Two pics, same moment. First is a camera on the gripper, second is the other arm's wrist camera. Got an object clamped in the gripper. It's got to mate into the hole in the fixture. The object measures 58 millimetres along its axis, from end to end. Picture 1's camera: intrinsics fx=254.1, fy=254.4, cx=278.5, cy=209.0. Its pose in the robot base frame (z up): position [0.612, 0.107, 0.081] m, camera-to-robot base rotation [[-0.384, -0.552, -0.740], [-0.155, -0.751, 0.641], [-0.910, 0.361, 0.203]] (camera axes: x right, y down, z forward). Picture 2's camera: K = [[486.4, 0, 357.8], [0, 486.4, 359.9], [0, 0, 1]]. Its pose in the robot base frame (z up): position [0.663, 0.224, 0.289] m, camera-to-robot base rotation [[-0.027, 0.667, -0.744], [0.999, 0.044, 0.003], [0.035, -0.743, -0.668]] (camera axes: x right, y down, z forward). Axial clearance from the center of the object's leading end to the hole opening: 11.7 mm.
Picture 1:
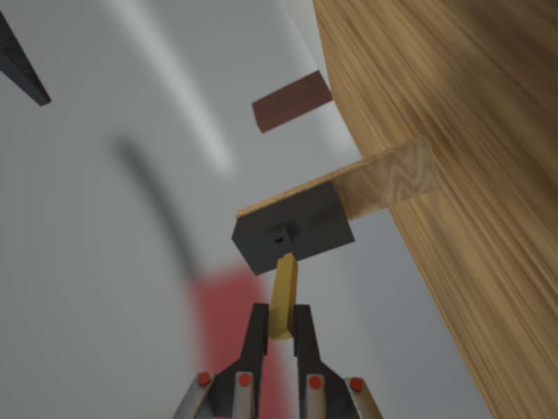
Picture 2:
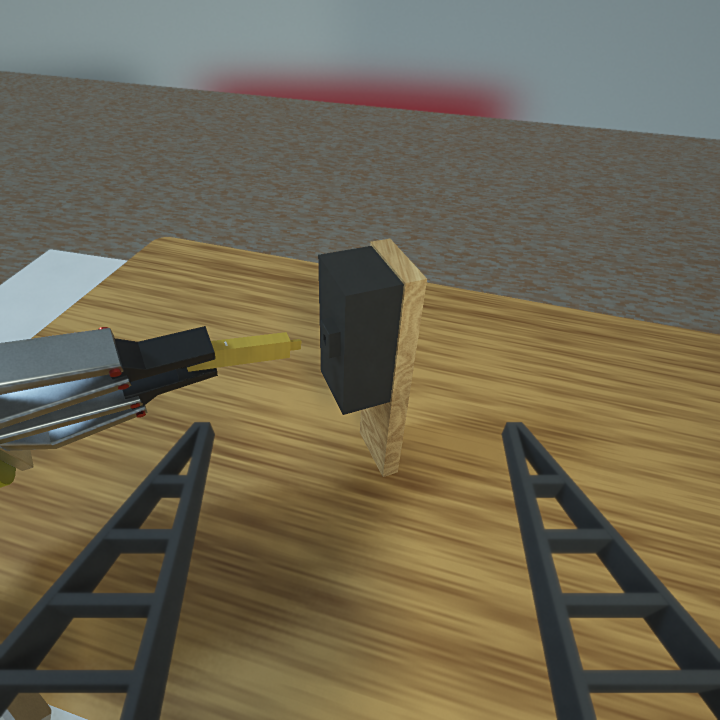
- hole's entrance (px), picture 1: [279, 240]
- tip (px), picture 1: [289, 255]
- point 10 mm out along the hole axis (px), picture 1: [279, 249]
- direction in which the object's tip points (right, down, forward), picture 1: [0.11, -0.51, 0.85]
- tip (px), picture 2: [300, 343]
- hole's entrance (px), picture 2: [324, 339]
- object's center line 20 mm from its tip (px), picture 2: [263, 348]
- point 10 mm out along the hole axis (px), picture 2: [306, 343]
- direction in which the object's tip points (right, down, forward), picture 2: [0.92, -0.14, 0.37]
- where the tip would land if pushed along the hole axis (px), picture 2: [321, 338]
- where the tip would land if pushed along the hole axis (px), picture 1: [288, 244]

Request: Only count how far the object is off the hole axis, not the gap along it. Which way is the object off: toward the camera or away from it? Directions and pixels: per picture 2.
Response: Away from the camera, 7.6 mm.

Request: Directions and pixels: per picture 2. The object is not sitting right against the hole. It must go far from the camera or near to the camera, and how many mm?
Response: Near to the camera, by 7.6 mm.

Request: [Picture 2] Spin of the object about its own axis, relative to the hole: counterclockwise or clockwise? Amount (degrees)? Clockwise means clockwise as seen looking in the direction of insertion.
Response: Unclear from this view: probably between 4° clockwise and 26° counterclockwise. A closer look or another angle would help.

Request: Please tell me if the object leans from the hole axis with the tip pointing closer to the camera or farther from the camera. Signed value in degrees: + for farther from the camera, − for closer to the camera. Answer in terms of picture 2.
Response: 4

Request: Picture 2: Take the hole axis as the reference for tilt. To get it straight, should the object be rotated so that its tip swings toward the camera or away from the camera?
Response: Toward the camera
